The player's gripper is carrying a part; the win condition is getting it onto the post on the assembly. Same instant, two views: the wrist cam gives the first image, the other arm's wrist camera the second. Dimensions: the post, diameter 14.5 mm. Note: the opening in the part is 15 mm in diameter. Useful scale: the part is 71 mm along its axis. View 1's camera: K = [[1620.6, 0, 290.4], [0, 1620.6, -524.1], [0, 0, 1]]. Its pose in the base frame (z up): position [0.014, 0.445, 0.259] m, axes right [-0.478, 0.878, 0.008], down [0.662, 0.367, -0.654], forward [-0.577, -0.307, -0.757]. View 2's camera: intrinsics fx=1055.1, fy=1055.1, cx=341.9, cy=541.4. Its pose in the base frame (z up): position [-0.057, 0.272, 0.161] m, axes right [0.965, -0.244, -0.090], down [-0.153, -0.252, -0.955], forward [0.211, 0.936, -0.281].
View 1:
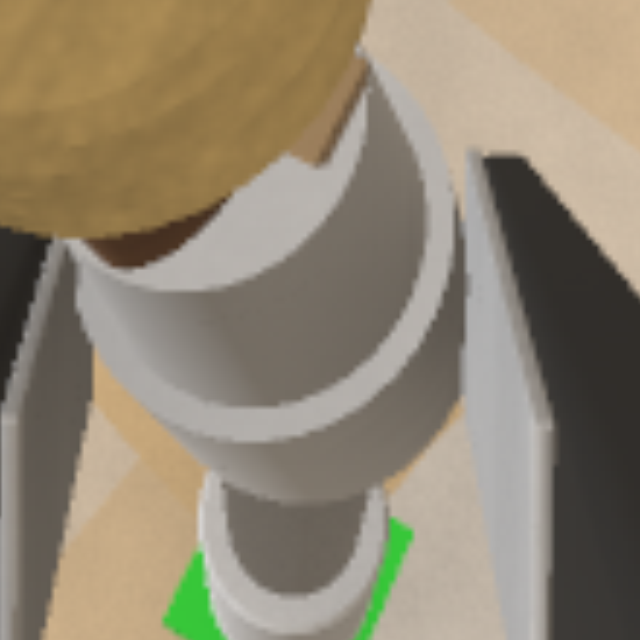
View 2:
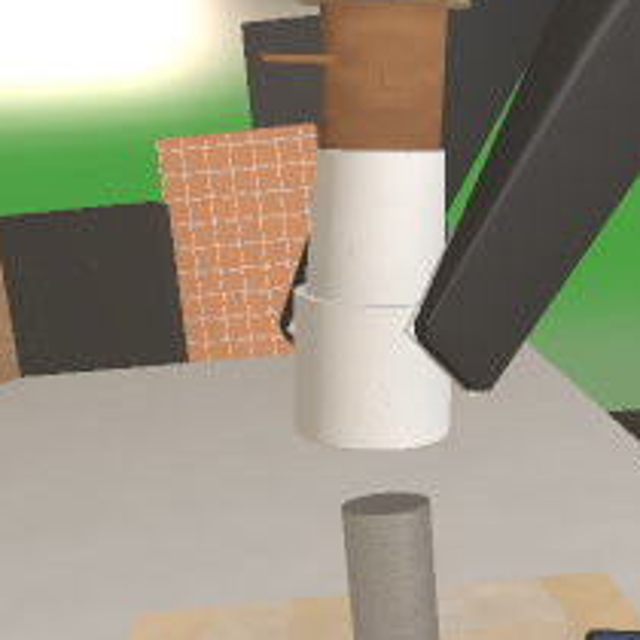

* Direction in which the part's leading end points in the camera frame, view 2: [-0.02, 0.92, 0.39]
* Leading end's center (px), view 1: (308, 306)
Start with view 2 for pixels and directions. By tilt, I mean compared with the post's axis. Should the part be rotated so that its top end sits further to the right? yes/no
no
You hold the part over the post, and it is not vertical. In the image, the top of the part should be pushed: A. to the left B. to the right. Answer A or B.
A
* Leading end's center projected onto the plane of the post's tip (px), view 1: (305, 350)
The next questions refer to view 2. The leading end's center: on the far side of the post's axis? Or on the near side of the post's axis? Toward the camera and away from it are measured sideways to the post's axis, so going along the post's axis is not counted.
Near side
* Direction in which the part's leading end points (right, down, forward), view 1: [0.15, 0.65, 0.75]
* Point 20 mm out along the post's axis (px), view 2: (375, 381)
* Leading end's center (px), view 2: (370, 427)
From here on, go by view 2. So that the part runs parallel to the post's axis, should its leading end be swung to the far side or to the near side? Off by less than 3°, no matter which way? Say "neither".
Near side
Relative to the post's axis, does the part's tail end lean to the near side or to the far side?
Near side
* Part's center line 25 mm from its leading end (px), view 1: (248, 199)
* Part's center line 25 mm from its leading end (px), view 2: (376, 266)
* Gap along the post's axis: 13 mm
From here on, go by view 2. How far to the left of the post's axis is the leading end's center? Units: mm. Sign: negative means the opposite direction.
+1
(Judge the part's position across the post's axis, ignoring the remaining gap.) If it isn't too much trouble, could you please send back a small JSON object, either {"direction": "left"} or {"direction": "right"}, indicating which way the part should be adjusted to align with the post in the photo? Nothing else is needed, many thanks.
{"direction": "right"}
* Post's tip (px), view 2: (385, 503)
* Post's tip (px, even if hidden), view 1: (302, 373)
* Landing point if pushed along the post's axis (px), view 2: (377, 505)
